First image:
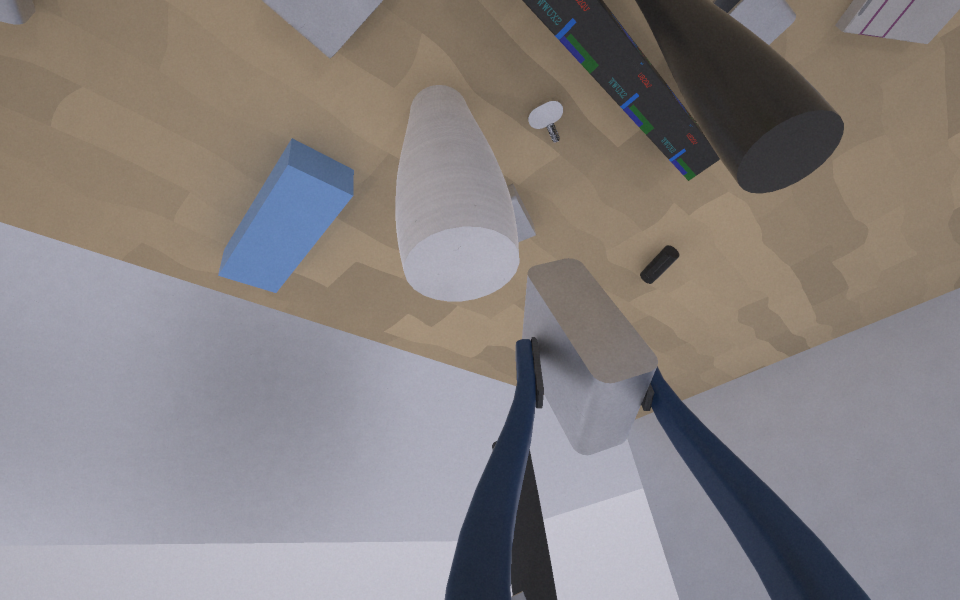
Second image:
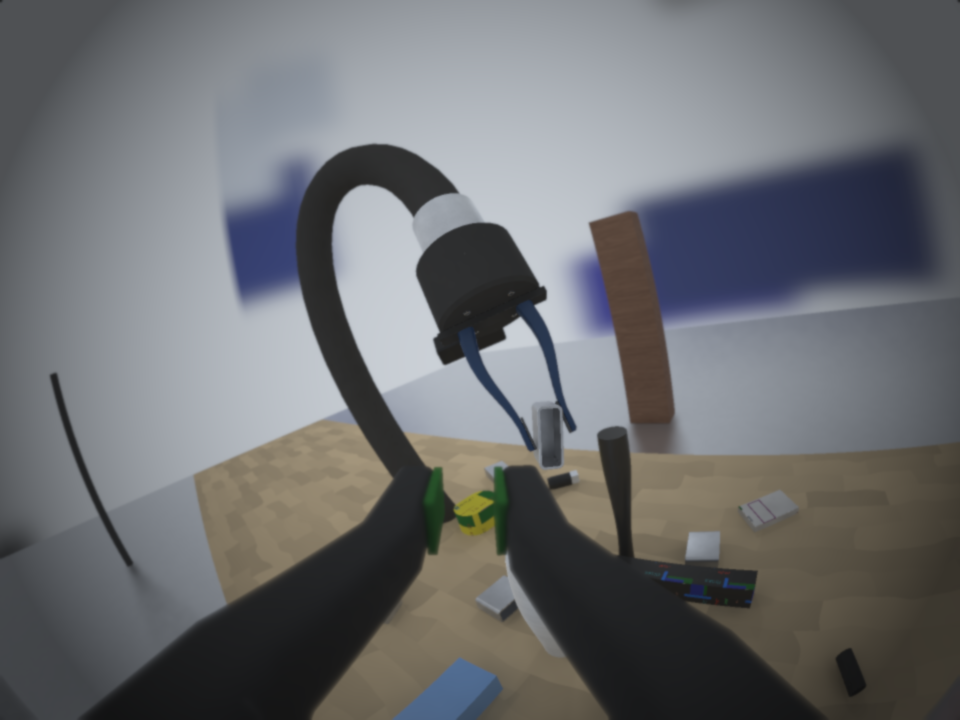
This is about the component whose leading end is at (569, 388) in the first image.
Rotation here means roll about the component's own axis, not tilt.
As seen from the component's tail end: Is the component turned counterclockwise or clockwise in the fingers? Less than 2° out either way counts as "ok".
Counterclockwise

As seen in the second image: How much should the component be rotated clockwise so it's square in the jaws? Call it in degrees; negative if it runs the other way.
-21
